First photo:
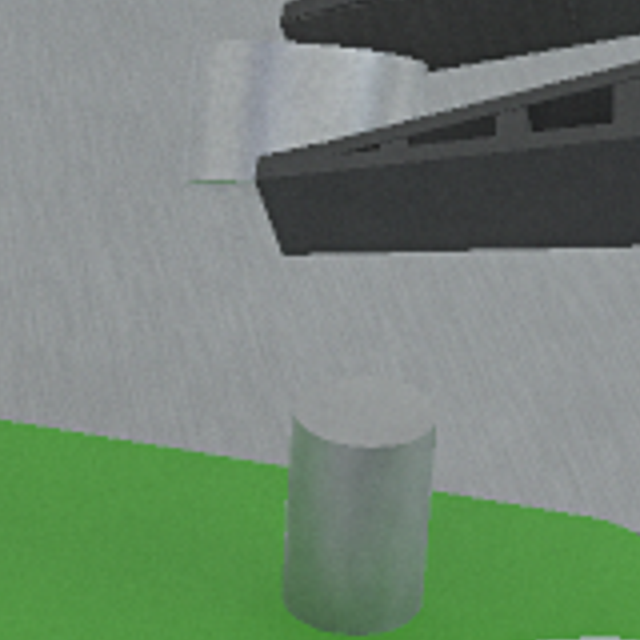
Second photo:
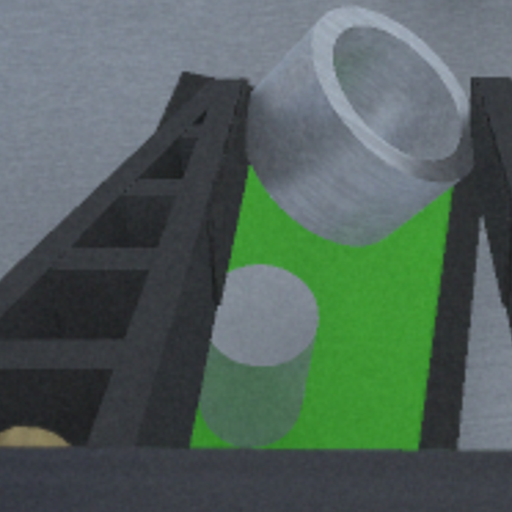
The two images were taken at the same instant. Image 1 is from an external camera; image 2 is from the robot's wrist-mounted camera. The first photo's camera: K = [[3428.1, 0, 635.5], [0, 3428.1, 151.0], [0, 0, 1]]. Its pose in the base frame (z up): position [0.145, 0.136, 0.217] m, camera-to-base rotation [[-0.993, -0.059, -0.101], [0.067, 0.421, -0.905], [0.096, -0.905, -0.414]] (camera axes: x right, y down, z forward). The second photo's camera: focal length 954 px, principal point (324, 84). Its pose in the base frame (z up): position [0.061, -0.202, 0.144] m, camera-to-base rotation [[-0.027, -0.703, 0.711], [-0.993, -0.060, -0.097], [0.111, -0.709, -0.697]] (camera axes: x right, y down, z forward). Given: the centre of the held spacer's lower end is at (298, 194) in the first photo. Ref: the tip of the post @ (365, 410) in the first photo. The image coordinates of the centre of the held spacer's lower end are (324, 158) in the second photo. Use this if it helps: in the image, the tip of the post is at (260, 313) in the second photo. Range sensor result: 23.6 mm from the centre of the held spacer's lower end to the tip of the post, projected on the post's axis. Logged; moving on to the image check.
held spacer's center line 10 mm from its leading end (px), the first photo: (305, 106)
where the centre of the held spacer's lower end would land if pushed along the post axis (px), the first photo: (287, 378)
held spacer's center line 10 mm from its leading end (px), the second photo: (370, 116)
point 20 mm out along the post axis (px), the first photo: (376, 254)

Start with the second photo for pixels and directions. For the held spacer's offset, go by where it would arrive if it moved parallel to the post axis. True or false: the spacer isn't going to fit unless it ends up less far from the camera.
True

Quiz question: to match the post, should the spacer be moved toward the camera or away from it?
Toward it
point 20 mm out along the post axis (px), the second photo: (271, 228)

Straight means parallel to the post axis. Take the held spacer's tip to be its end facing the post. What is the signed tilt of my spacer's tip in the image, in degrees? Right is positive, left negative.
-29°

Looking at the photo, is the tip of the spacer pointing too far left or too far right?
It's pointing too far left.
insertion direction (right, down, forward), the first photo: [-0.10, 0.91, 0.41]
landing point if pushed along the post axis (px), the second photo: (306, 262)
